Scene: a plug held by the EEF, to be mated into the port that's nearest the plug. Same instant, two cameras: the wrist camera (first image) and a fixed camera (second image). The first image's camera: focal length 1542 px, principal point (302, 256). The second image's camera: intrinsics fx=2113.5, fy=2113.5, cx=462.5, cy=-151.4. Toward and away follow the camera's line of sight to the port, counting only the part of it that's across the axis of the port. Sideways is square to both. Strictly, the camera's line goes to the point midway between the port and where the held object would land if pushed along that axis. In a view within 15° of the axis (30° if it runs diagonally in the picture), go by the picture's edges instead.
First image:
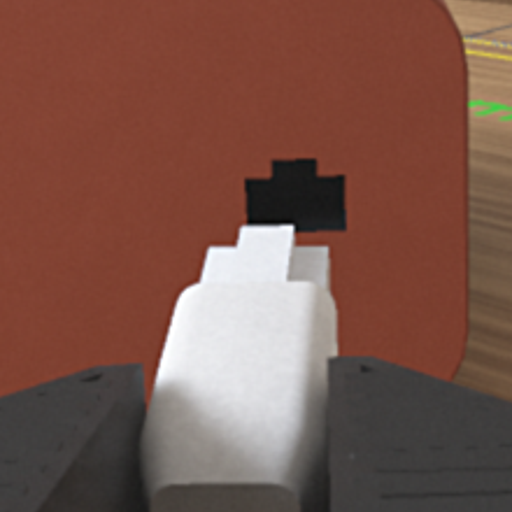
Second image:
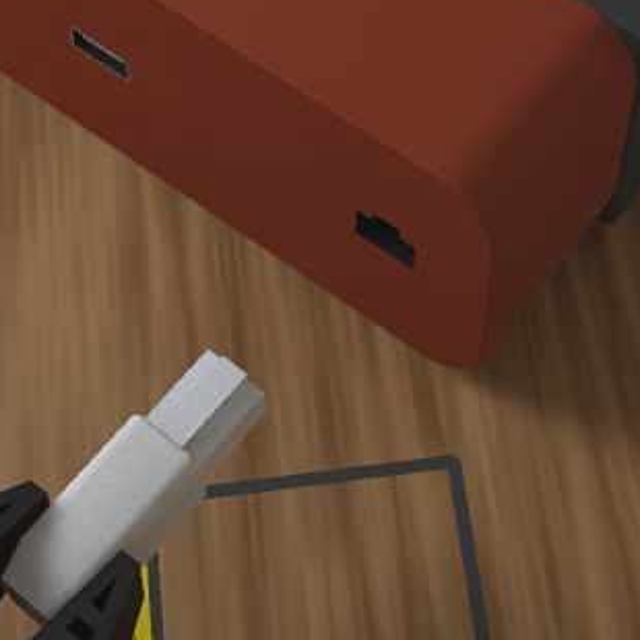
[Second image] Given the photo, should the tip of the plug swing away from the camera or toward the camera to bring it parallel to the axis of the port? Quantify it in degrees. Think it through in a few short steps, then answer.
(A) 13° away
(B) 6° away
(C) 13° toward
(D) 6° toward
Tip at (238, 378)
30 mm back along its center line: (103, 529)
If it were straight, that would be at (109, 528)
The difference has a component of 5.7 px away from the camera
At about 1.88 px/mm, that's 5.7 / 1.88 = 3.0 mm
Its back end leans asin(3.0 / 30) = 6° that way, so its tip points toward the camera
Answer: B
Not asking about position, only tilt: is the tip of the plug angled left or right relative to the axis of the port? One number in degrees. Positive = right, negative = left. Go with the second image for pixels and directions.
1
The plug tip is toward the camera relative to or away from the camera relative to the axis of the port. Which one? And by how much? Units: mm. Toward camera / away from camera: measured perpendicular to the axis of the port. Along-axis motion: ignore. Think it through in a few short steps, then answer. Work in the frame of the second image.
The second image: tip at (238, 378), port at (385, 240)
The first image: tip at (270, 276), port at (295, 204)
Let g be the gap along the axis, d the offset away from the second image's camera, and s the offset to the right in the second image
s ≈ -3.2 mm
In the second image it looks 30.8 mm out along the axis: 0.9 g + 0.43 d = 30.8
In the first image it looks 7.1 mm out along the axis: 0.3 g + 0.92 d + 0.26 s = 7.1
Solving: g = 35.7 mm, d = -3.0 mm
Answer: 3.0 mm toward
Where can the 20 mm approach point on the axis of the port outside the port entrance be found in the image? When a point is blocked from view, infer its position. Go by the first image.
(294, 259)
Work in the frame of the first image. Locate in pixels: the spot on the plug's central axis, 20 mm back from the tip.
(254, 375)
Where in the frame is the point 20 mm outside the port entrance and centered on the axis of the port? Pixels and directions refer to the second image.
(310, 326)
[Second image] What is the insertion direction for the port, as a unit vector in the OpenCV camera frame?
[0.58, -0.59, 0.57]
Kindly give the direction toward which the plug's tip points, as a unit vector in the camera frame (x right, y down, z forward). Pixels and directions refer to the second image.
[0.62, -0.62, 0.48]
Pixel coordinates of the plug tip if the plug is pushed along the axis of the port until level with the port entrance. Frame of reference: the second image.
(375, 221)
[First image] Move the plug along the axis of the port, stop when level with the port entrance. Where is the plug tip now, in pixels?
(277, 176)
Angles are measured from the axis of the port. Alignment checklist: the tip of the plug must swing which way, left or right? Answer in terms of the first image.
left
